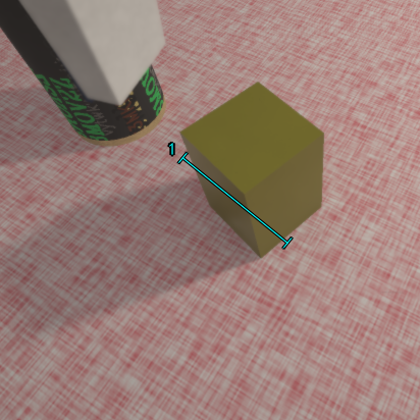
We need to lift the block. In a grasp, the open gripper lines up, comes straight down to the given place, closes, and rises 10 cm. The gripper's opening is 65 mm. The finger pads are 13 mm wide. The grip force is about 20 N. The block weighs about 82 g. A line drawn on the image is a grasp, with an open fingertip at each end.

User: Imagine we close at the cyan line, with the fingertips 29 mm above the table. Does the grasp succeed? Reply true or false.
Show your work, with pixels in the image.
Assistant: Open fingertips: (182, 157) and (287, 242)
Way in: clear.
The fingers overlap it by 28 mm from their tips.
Width at the pads: 39 mm
Once gripped, the pads press on it head-on.
Weight: about 82 g
Center of mass: (259, 174), 18 mm horizontally from the middle of where it's gripped
The pads can hold that.
Answer: true
